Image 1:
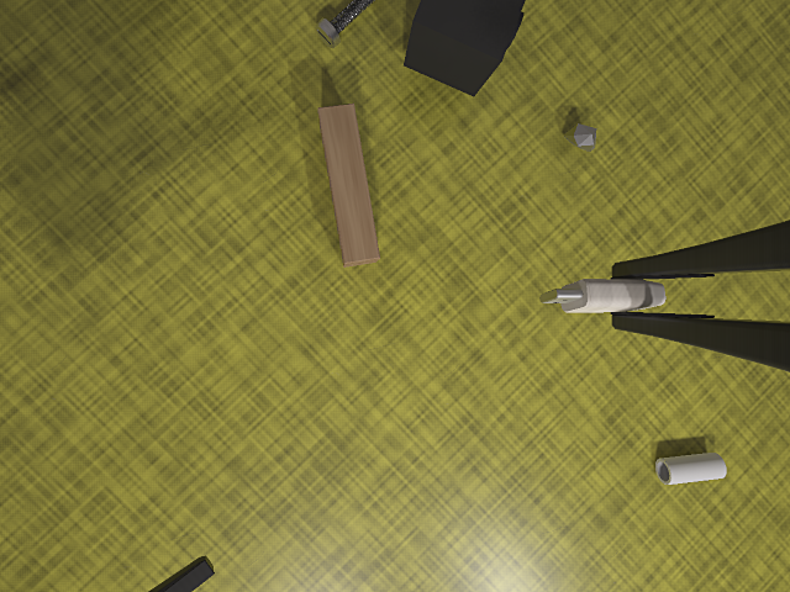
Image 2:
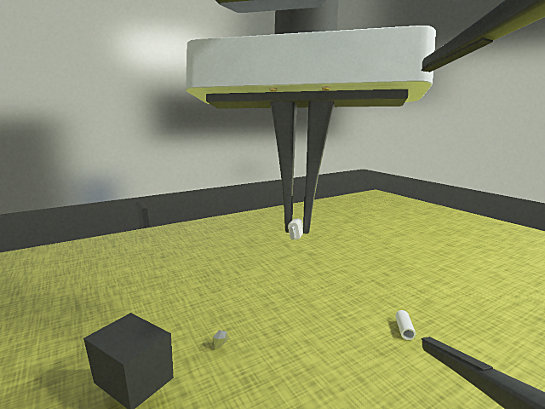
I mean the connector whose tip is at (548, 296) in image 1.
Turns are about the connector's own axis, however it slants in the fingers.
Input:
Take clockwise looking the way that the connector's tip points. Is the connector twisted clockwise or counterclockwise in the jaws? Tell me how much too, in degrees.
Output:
clockwise, 11 deg

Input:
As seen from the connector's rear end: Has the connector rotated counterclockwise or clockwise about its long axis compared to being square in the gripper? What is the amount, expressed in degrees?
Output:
clockwise, 11 deg

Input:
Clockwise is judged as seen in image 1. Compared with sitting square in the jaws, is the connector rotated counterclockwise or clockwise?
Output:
counterclockwise
